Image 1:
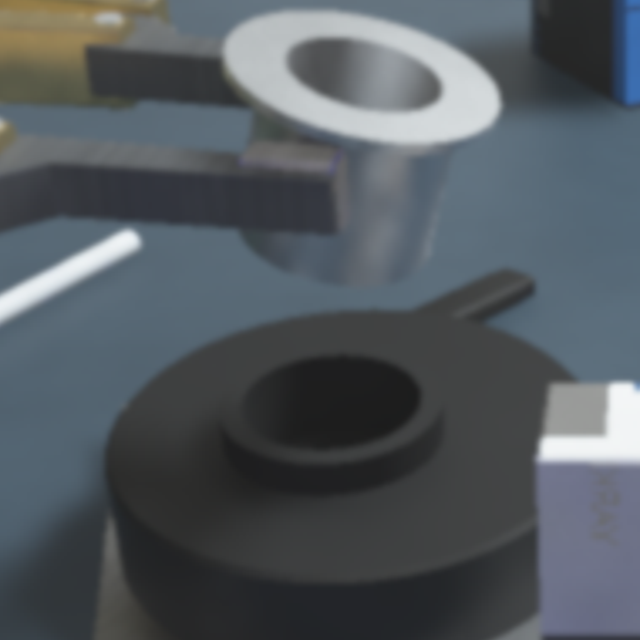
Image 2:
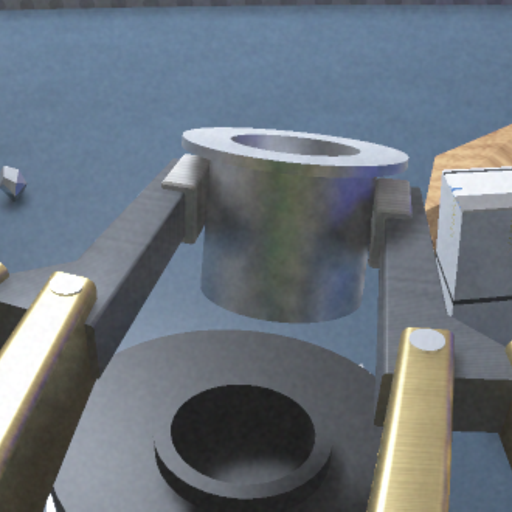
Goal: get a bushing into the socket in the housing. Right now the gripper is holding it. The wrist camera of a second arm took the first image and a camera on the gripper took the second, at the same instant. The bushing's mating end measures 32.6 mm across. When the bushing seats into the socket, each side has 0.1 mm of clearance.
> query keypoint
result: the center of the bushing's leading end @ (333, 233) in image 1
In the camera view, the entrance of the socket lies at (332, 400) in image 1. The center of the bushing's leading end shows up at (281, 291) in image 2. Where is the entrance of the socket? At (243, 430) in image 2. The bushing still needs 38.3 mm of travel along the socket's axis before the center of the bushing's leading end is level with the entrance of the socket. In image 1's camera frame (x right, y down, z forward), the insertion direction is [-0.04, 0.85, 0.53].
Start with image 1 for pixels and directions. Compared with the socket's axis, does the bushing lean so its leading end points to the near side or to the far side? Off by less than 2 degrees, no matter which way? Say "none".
far side

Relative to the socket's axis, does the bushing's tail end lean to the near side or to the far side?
near side

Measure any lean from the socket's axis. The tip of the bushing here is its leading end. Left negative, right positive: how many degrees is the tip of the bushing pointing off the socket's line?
-13°

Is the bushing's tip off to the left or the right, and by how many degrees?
The left, 13°

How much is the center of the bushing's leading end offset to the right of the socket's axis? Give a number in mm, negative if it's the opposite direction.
3

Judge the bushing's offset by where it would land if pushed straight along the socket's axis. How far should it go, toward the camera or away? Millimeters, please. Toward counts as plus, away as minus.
-7 mm

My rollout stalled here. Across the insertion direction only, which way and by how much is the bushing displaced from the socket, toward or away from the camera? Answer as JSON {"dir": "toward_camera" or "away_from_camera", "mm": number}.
{"dir": "toward_camera", "mm": 7}
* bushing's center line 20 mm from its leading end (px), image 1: (353, 130)
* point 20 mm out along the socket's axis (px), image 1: (324, 306)
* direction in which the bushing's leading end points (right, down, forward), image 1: [-0.28, 0.80, 0.53]
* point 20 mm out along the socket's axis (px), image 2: (244, 368)
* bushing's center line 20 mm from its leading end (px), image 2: (290, 196)
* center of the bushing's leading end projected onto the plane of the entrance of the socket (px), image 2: (273, 420)
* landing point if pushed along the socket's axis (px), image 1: (348, 421)

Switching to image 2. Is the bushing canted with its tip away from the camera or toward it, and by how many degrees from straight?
Tip toward the camera, 14°

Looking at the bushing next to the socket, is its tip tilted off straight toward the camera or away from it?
Its tip is tilted off toward the camera.
